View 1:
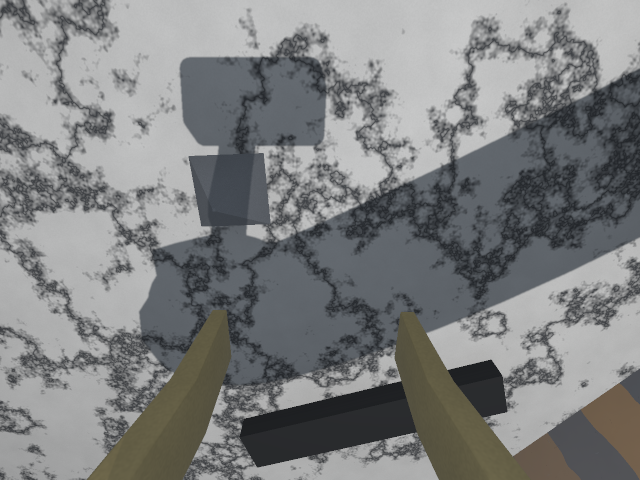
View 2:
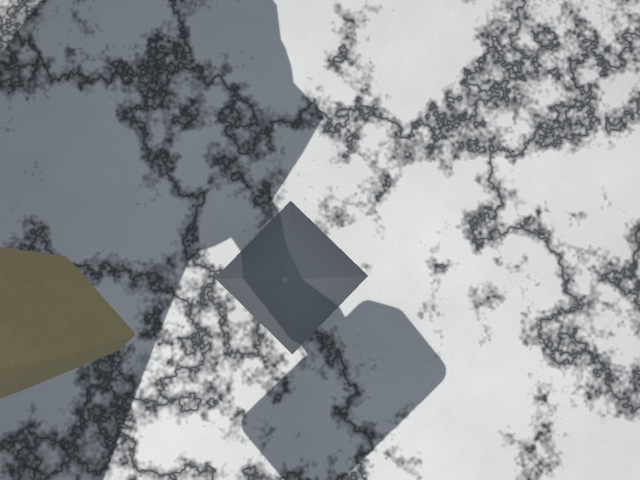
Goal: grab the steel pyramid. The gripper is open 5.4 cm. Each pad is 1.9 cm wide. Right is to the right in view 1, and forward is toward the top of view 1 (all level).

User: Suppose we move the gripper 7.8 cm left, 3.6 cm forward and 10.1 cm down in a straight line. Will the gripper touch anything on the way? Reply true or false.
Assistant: true
